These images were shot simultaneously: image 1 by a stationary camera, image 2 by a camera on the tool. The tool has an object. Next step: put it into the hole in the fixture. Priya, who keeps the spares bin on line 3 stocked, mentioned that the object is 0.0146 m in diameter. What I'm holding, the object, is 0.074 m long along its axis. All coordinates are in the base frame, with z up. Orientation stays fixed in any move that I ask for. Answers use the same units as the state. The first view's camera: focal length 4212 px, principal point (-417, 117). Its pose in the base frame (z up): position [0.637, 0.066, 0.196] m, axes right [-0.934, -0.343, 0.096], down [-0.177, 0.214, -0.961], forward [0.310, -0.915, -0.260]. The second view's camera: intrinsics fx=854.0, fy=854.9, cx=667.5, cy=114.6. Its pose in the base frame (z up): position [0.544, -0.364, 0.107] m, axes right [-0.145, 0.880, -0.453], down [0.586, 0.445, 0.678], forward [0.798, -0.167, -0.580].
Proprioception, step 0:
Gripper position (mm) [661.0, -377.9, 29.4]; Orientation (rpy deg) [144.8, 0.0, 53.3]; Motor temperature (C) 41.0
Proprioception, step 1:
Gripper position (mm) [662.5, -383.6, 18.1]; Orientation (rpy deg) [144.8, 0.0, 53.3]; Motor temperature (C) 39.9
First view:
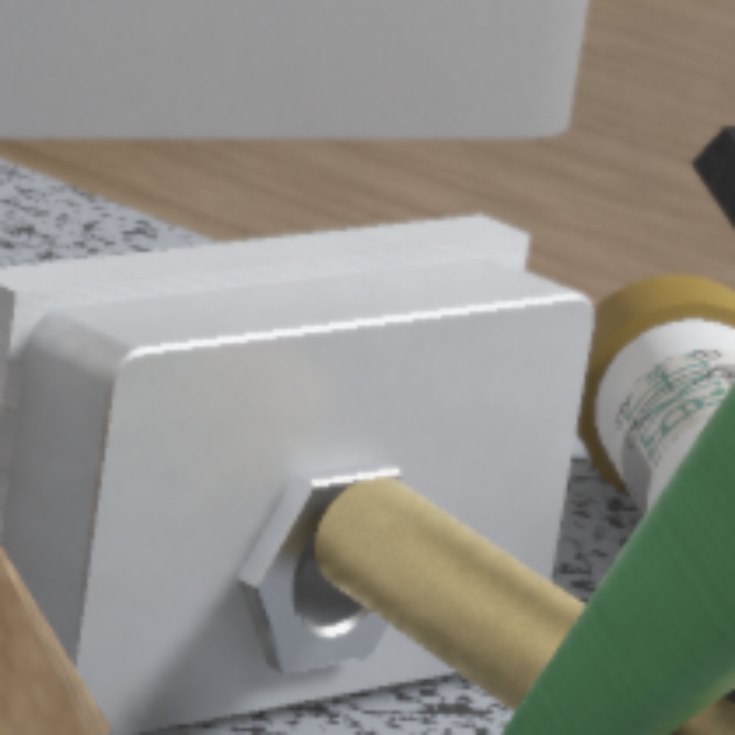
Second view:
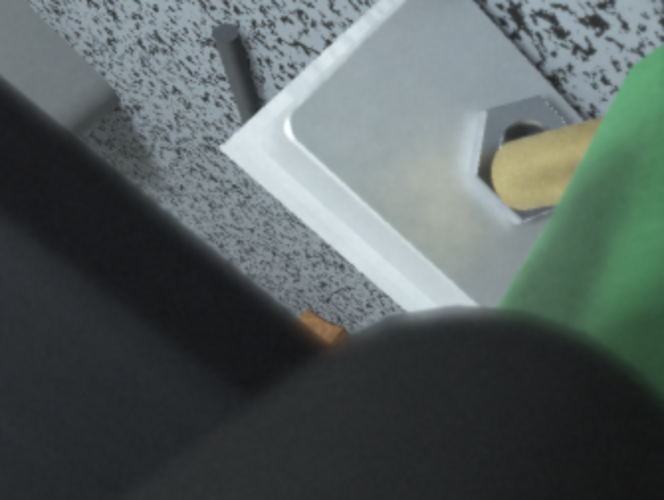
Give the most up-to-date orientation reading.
[144.8, 0.0, 53.3]

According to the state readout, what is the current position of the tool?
[662.5, -383.6, 18.1]

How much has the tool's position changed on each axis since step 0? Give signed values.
[1.5, -5.7, -11.3]

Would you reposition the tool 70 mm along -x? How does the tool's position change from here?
[-70.0, 0.0, 0.0]

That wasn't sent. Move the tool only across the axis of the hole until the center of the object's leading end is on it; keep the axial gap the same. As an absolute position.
[662.6, -383.4, 12.1]
